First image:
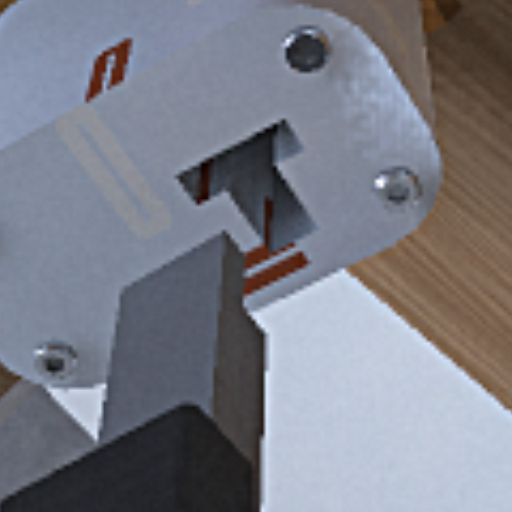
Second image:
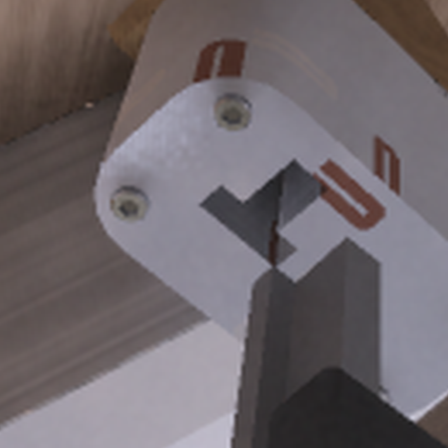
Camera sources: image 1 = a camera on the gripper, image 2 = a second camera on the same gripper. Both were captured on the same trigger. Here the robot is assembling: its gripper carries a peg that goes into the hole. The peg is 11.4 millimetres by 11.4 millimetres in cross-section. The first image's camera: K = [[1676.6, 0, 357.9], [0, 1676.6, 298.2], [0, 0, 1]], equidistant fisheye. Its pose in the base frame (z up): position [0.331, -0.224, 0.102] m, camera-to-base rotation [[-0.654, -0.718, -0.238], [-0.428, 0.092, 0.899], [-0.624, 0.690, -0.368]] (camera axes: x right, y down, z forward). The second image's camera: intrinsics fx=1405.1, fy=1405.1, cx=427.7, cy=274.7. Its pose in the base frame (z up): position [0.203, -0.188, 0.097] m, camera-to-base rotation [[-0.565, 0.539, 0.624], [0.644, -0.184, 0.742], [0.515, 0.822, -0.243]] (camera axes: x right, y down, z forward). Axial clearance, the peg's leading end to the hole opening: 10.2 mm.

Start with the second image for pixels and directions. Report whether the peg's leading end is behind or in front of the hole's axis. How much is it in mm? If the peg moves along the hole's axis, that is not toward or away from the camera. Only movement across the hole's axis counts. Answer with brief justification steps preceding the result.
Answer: The second image: tip at x=327, y=281, hole at x=273, y=206
The first image: tip at x=209, y=304, hole at x=262, y=195
Let g be the gap along the axis, d the offset away from the second image's camera, and s the offset to the right in the second image
s ≈ 6.7 mm
In the second image it looks 7.3 mm out along the axis: 0.53 g + 0.85 d - 0.03 s = 7.3
In the first image it looks 10.1 mm out along the axis: 0.51 g - 0.24 d + 0.82 s = 10.1
Solving: g = 10.2 mm, d = 2.5 mm
So: Behind, 2.5 mm
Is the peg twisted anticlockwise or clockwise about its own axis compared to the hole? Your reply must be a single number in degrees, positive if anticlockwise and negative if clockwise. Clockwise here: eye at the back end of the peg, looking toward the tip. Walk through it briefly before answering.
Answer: Across its tip, its midline runs from x=288, y=251 to x=366, y=311
Matched to the hole, that would run from x=289, y=249 to x=364, y=312
So it's rolled about 3° anticlockwise
So: 3
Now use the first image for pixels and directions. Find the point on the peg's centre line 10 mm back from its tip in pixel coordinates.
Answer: x=203, y=370
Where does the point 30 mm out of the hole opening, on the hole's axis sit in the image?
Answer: x=254, y=390
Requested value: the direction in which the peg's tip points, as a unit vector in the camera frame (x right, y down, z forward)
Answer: [-0.02, -0.56, 0.83]
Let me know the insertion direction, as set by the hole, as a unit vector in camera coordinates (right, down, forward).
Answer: [-0.02, -0.56, 0.83]
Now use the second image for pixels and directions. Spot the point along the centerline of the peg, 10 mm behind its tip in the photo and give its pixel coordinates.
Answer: x=324, y=337
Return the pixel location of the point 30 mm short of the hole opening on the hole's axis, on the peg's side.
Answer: x=253, y=371
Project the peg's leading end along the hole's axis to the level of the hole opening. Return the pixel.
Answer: x=331, y=231
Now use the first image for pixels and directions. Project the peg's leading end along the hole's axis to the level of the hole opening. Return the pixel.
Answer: x=214, y=243
